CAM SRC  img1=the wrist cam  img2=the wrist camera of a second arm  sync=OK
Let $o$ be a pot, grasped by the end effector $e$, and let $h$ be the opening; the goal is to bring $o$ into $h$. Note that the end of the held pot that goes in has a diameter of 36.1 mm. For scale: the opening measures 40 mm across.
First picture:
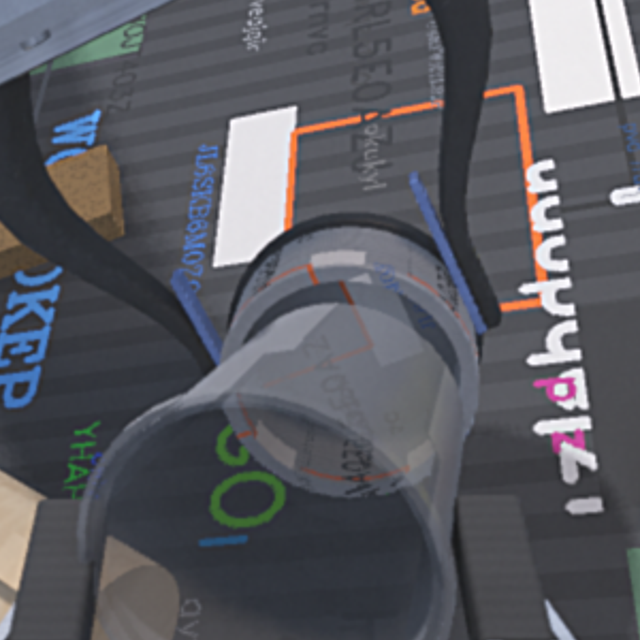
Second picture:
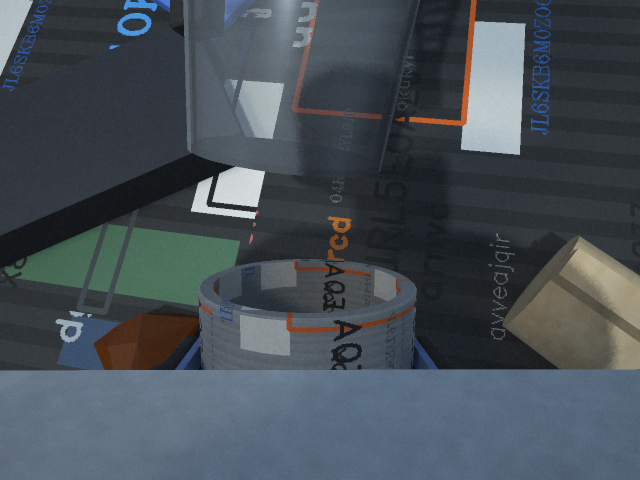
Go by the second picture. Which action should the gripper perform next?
Swing the pot's rear end 6° left and 8° away from the camera, pivoting on its leading end. Shift the pot 5 mm right and 7 mm away from the camera. Then push it straight in.
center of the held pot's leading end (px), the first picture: (344, 417)
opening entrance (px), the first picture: (347, 386)
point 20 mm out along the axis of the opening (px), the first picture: (340, 443)
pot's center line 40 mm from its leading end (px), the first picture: (270, 550)
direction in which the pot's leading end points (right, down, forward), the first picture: [0.29, -0.28, 0.91]
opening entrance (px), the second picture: (308, 282)
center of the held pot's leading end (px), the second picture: (285, 156)
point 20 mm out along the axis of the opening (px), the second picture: (308, 188)
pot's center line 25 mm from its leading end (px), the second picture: (300, 12)
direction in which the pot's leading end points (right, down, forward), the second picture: [-0.13, 0.94, 0.31]
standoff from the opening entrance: 27 mm
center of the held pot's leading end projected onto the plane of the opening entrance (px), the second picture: (286, 291)
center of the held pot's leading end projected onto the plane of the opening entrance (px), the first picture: (353, 343)
